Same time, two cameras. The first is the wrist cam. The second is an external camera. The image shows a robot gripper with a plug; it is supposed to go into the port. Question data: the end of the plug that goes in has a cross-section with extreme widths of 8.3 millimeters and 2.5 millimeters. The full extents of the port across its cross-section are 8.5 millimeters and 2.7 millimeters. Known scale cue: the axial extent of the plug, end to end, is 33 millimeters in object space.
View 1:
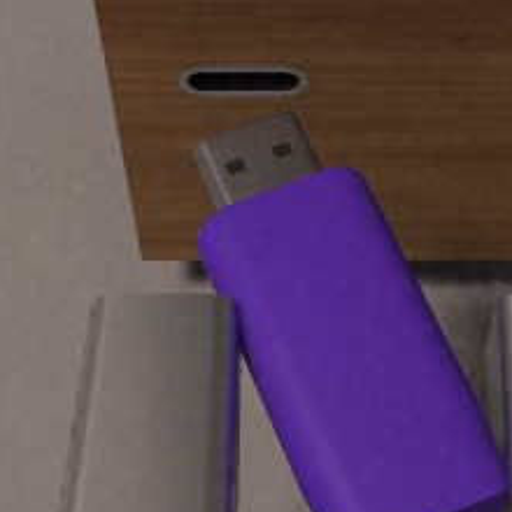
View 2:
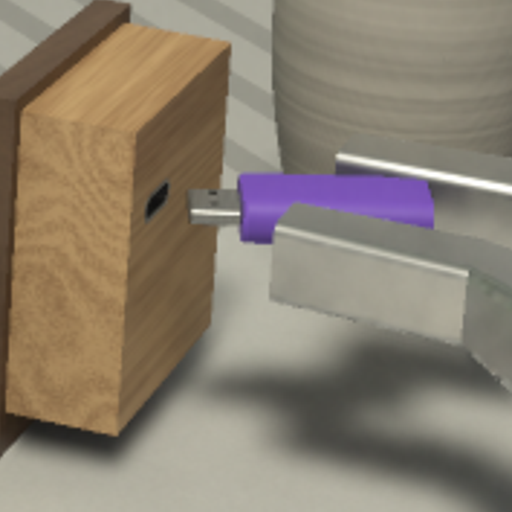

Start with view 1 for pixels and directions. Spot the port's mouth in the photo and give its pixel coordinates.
x=243, y=81
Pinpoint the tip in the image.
x=242, y=131
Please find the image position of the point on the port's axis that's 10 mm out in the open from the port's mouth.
x=240, y=197
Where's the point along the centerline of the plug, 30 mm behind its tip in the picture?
x=413, y=496
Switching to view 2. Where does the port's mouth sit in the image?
x=156, y=200
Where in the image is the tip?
x=188, y=206
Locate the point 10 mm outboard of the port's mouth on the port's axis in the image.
x=226, y=214
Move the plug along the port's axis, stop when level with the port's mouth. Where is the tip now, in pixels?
x=157, y=200
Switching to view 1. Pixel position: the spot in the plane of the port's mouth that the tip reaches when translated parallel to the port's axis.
x=243, y=80
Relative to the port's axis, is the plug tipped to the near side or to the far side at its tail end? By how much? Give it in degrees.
near side, 1°
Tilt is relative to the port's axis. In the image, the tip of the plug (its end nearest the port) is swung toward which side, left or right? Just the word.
left
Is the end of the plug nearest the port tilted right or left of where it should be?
left
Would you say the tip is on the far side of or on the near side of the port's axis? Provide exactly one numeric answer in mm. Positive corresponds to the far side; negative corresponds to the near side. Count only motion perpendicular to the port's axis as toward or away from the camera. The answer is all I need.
-0.1
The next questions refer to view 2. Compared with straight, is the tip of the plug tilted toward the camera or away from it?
The tip is tilted 21° toward the camera.
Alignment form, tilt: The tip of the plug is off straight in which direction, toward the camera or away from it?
The tip is off straight by 21° toward the camera.
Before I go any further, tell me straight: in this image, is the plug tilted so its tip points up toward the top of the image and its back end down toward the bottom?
No
